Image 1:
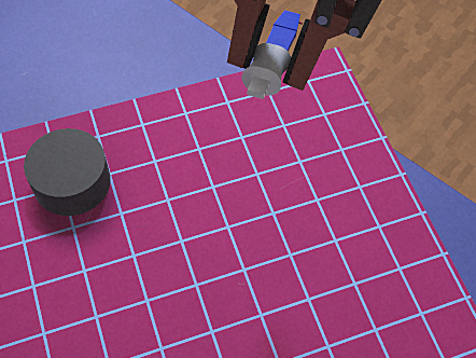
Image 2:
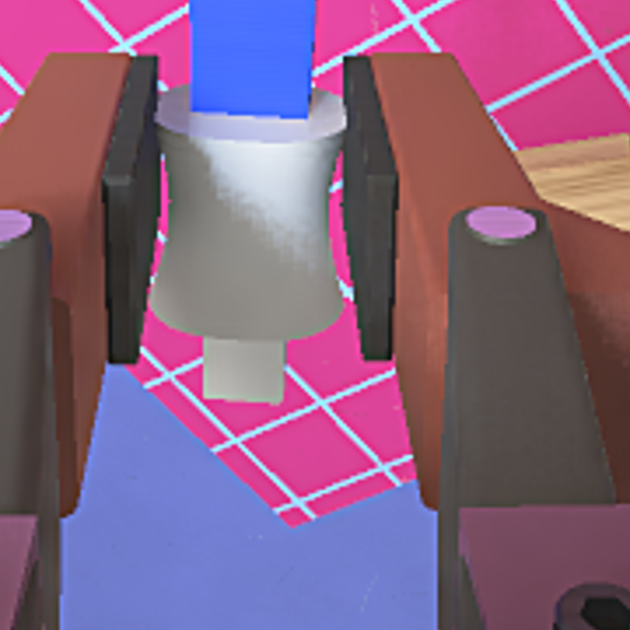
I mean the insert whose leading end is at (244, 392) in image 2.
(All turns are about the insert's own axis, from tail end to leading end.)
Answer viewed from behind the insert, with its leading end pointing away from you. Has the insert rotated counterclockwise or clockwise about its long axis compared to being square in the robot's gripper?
Clockwise

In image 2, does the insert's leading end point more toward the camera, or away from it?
Away

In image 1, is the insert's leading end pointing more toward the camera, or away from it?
Toward
